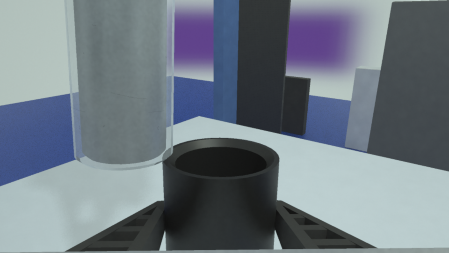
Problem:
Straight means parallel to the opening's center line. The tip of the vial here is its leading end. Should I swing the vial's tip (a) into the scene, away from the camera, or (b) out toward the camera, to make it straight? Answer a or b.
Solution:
a
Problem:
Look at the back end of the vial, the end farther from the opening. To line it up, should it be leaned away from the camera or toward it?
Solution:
Toward it
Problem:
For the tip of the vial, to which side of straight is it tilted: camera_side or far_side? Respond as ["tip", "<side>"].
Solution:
["tip", "camera_side"]
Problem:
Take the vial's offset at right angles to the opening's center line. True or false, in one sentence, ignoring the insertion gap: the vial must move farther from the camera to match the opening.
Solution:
True, it must move farther from the camera.
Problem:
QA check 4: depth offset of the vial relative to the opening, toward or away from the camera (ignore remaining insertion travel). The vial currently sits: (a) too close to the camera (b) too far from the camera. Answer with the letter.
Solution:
a
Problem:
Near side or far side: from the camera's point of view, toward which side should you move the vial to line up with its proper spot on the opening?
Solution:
Far side
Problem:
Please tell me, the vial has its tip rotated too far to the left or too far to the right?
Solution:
Too far to the left.
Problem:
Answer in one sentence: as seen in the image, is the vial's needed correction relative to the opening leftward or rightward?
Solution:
Its needed correction is rightward.
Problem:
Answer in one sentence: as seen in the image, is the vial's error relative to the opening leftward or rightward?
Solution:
Its error is leftward.
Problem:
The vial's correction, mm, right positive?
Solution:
24 mm
